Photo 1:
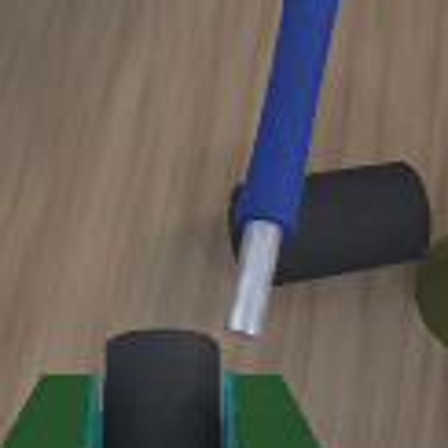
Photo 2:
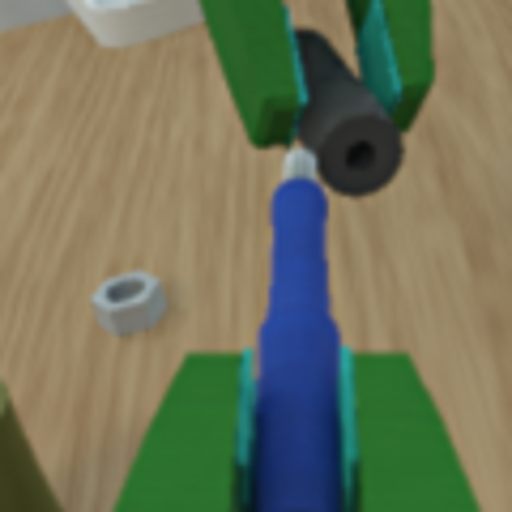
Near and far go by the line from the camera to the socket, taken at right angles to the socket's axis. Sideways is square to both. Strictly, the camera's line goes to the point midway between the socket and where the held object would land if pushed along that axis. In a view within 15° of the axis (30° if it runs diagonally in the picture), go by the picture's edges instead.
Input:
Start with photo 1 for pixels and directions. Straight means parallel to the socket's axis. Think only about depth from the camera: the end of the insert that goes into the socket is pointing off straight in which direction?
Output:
Away from the camera
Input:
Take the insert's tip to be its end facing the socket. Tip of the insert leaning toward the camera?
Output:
No
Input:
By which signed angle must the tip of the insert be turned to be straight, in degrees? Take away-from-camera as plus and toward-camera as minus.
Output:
-2°
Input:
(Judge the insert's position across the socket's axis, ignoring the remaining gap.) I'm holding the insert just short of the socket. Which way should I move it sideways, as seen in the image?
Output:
Left.
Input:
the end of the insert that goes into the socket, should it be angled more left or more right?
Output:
right
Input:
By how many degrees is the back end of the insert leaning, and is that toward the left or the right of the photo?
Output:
13°, toward the right.
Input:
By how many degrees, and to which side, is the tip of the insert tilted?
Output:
13° to the left
